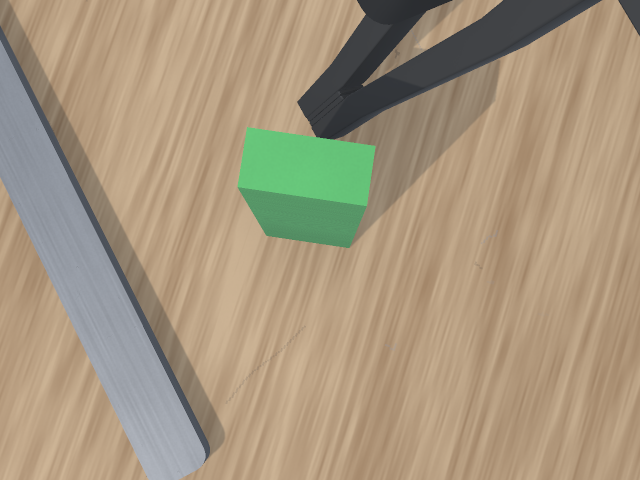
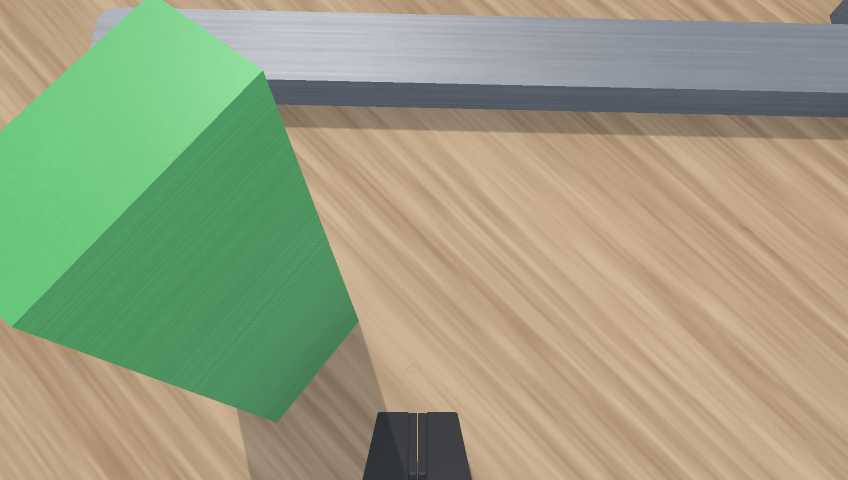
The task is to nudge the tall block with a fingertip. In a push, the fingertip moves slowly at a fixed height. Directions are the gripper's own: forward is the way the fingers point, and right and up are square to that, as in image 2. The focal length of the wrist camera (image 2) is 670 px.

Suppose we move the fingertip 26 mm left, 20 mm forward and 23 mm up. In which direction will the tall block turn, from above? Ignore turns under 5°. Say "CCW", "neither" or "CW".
CCW

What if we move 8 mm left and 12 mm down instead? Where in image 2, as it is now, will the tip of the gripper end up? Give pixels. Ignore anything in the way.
[385, 476]

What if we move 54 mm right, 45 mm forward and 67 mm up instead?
[620, 126]

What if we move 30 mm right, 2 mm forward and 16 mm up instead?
[546, 378]
